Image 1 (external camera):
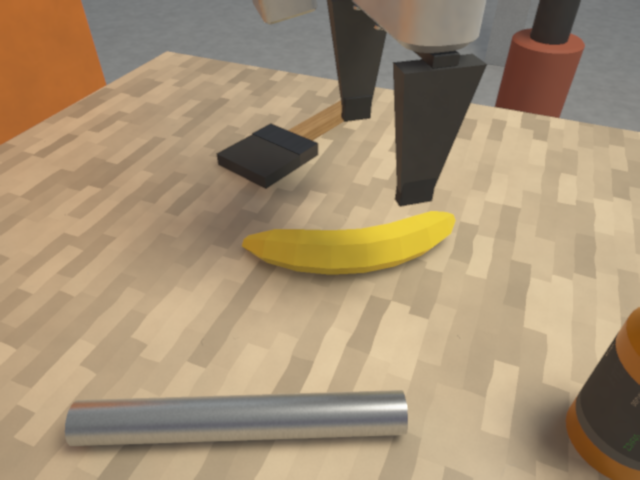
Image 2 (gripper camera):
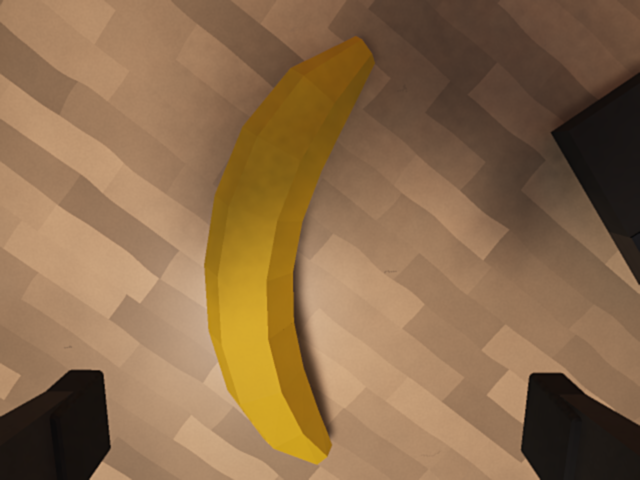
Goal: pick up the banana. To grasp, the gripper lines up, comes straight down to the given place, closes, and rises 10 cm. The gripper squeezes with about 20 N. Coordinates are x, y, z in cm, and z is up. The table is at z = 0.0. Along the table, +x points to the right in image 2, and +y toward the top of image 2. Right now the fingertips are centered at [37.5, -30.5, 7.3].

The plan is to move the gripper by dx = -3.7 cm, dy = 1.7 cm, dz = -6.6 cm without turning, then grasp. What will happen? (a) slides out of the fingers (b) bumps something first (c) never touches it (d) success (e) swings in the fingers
d
